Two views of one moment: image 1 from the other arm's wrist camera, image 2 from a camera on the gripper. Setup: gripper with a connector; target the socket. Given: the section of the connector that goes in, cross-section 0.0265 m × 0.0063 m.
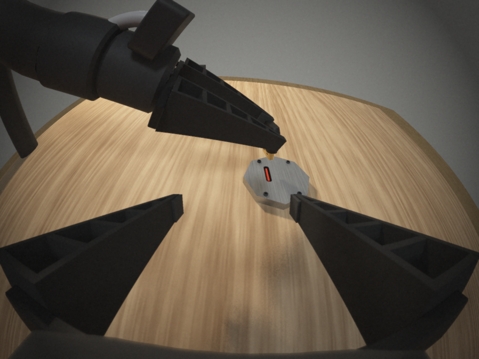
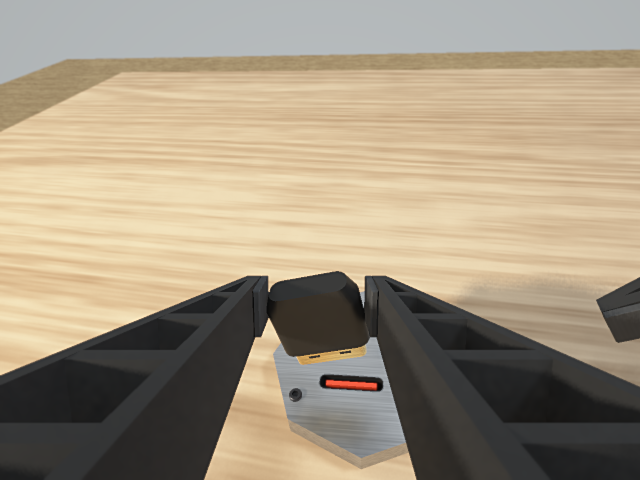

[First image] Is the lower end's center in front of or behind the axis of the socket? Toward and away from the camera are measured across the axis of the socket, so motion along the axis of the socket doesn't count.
Behind

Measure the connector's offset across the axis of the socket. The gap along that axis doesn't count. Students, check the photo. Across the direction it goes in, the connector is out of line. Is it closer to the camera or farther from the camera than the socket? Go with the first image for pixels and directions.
Farther

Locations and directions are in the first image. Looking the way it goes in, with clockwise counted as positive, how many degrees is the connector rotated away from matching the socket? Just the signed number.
-6

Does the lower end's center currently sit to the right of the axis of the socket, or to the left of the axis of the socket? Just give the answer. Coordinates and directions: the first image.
Left

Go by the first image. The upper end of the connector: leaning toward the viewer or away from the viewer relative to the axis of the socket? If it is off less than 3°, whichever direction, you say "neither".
Away

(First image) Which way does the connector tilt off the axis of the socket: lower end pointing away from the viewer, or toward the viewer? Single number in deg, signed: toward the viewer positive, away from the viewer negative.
10
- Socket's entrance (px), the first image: (267, 173)
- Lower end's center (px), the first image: (267, 154)
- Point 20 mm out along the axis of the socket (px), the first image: (270, 160)
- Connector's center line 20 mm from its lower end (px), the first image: (270, 138)
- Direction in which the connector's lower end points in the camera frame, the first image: [-0.06, 0.82, 0.56]
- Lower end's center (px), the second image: (332, 354)
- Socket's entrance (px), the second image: (351, 382)
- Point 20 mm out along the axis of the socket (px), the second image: (350, 354)
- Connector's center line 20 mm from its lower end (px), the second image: (319, 319)
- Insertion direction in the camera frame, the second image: [0.07, 0.77, 0.63]
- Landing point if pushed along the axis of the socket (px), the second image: (335, 387)
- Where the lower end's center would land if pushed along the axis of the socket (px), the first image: (264, 170)

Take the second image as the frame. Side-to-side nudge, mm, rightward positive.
6.9 mm

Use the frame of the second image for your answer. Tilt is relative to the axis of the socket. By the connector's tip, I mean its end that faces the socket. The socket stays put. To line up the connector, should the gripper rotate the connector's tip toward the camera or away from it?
Rotate the tip 2° away from the camera.
